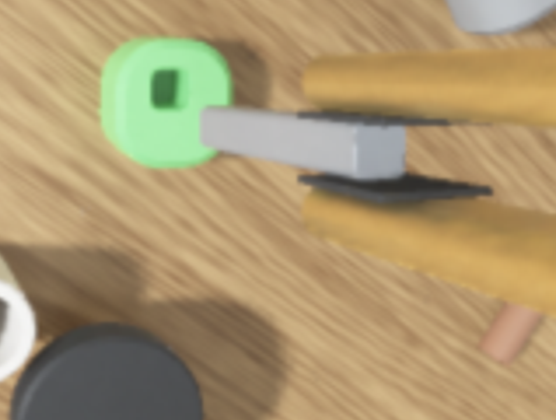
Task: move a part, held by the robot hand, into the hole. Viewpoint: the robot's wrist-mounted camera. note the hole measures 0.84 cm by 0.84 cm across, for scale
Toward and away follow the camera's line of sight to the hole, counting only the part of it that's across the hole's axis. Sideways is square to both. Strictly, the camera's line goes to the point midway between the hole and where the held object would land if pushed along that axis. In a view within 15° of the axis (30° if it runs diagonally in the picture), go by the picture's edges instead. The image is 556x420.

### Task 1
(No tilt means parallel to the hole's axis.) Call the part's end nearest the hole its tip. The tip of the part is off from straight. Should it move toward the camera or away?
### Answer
toward

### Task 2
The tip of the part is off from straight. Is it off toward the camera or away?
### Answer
away

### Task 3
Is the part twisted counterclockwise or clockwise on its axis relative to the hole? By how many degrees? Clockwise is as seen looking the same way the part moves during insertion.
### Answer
0.0°

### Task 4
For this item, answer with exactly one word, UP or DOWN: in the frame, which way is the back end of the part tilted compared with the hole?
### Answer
UP

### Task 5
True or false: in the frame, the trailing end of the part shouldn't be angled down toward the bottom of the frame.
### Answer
False

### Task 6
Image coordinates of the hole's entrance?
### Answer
(170, 89)

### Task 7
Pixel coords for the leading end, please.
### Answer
(218, 126)

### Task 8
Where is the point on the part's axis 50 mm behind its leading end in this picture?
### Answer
(347, 145)

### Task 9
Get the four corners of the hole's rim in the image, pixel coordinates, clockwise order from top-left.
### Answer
(151, 69), (190, 69), (189, 109), (150, 110)

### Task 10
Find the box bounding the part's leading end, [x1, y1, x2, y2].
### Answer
[198, 105, 238, 147]

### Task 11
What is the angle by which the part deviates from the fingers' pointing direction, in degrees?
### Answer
0.0°

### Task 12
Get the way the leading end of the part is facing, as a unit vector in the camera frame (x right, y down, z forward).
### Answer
[-0.24, 0.00, 0.97]

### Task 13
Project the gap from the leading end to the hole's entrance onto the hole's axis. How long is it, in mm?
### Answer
32.2 mm

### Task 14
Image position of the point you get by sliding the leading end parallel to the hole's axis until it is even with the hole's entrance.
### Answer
(164, 104)

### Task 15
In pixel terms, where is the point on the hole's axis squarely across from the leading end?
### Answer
(225, 108)

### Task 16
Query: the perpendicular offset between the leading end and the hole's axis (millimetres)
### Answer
3.4 mm
